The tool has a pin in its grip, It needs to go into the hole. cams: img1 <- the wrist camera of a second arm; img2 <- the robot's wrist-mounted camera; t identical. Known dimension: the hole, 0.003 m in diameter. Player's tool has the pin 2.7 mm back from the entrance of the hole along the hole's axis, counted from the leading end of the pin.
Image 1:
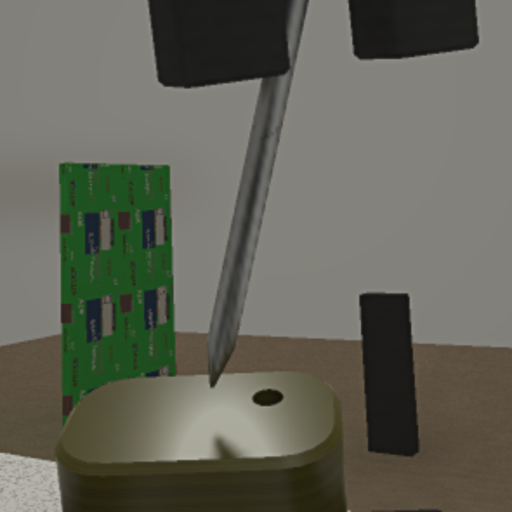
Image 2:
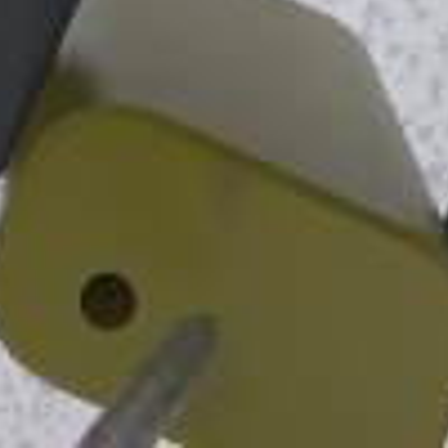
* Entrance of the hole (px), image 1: x=267, y=397
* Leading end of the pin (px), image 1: x=211, y=387
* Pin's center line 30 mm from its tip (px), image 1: x=280, y=61
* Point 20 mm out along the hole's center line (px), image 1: x=252, y=192
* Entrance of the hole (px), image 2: x=108, y=301
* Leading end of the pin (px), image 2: x=213, y=316
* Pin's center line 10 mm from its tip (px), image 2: x=155, y=393
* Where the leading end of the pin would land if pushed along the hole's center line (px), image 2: x=211, y=298
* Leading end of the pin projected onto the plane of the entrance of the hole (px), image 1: x=214, y=414

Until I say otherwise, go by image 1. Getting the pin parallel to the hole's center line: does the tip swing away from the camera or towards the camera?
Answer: Away

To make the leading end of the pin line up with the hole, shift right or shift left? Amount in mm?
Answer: Right, 5.0 mm

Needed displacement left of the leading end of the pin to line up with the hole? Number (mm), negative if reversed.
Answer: -5.0

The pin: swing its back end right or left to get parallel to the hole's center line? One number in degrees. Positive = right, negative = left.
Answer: -16

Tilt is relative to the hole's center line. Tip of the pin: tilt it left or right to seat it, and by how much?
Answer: Right by 16°

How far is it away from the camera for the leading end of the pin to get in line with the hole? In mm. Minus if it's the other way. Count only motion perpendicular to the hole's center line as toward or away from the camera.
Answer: 1.8

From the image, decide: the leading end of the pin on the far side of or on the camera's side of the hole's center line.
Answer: Camera's side

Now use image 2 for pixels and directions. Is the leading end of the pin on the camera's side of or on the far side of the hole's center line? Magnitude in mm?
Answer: Camera's side, 0.2 mm
